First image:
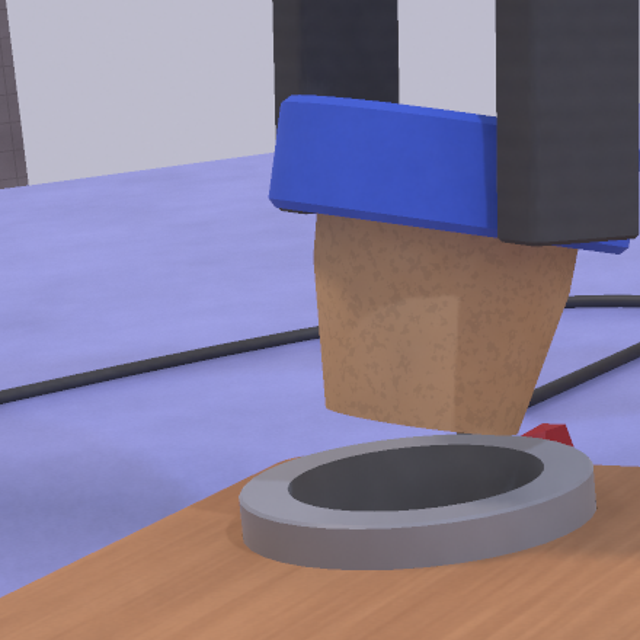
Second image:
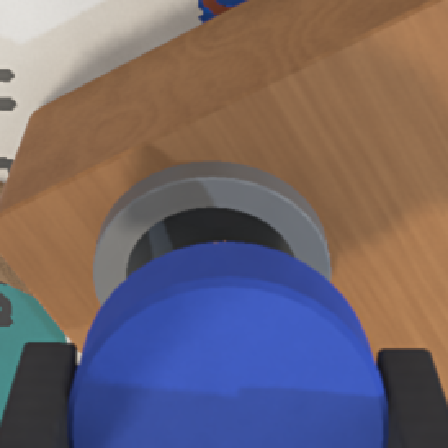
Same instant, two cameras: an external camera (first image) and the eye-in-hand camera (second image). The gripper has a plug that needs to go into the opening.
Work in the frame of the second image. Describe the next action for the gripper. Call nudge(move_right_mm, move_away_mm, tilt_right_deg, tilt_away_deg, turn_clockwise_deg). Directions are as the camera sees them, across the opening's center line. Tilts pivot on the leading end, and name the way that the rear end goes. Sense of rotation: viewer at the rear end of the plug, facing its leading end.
nudge(-2.2, 0.3, 0, 15, 0)
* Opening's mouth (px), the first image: (415, 476)
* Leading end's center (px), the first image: (422, 420)
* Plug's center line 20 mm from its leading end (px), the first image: (443, 262)
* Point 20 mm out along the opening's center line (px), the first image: (401, 322)
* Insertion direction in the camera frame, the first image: [0.08, 0.97, 0.21]
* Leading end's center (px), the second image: (224, 305)
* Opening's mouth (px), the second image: (211, 278)
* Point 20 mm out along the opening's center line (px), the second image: (211, 358)
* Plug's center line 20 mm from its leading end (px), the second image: (225, 364)
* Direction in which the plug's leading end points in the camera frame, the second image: [0.01, -0.14, 0.99]
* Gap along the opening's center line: 7.7 mm
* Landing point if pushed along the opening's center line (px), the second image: (223, 277)
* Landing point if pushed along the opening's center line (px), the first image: (427, 478)
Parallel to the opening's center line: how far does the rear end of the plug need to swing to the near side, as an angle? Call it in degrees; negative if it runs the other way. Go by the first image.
8
